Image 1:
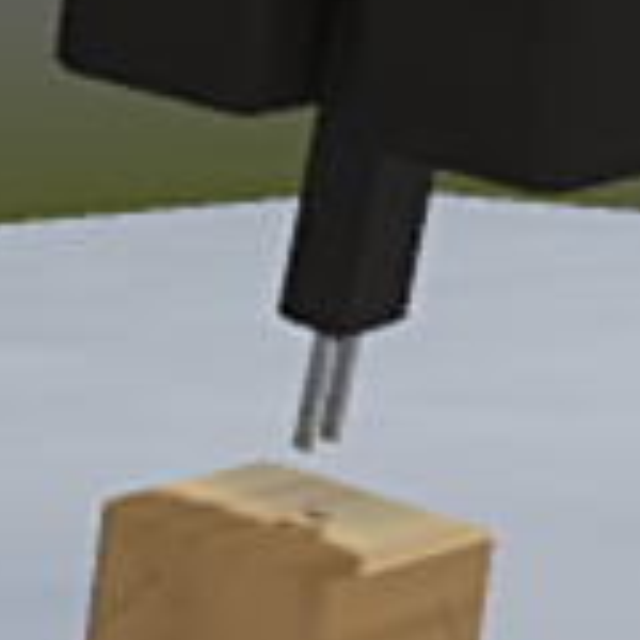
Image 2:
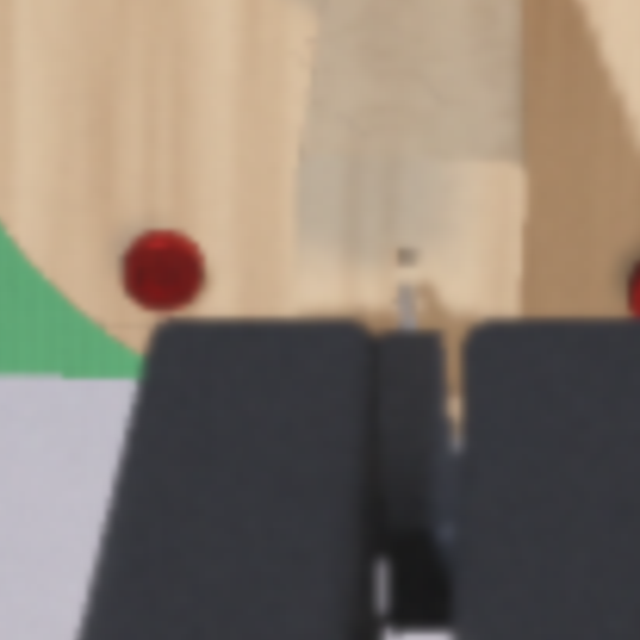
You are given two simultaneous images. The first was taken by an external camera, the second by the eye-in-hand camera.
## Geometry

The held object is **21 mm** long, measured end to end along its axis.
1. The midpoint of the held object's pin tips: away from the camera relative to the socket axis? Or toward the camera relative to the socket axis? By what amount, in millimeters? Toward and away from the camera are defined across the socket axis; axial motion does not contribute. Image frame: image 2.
Toward, 0.5 mm

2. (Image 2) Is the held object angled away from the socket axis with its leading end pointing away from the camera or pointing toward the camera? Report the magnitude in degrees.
Toward, 1°

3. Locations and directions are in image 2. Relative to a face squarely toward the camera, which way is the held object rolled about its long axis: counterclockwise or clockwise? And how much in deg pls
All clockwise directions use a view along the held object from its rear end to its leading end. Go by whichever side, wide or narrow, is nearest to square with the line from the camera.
Can't tell exactly from this view: somewhere between 19° clockwise and 10° counterclockwise. A closer look or another angle would help.

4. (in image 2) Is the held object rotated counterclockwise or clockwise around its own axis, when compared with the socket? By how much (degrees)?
Unclear from this view: probably between 18° clockwise and 10° counterclockwise. I'd look again from closer, or from another side.

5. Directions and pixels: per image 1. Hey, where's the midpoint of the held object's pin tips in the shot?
(316, 443)

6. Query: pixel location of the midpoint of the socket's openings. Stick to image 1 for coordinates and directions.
(300, 518)

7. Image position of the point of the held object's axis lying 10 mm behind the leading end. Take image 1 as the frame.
(357, 234)

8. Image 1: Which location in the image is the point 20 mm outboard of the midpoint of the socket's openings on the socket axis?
(358, 87)

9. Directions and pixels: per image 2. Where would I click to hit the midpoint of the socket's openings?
(406, 278)

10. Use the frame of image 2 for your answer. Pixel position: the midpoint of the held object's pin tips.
(405, 307)

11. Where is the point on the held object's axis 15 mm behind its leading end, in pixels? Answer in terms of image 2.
(418, 494)

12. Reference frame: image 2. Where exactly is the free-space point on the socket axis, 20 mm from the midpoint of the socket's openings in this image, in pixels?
(390, 515)

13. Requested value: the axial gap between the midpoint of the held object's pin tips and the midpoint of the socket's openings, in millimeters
3.4 mm

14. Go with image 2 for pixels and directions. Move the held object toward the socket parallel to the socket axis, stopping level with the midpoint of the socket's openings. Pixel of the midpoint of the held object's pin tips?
(407, 271)

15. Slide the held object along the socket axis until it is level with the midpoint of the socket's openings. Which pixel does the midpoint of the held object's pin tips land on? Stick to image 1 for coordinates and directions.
(306, 517)
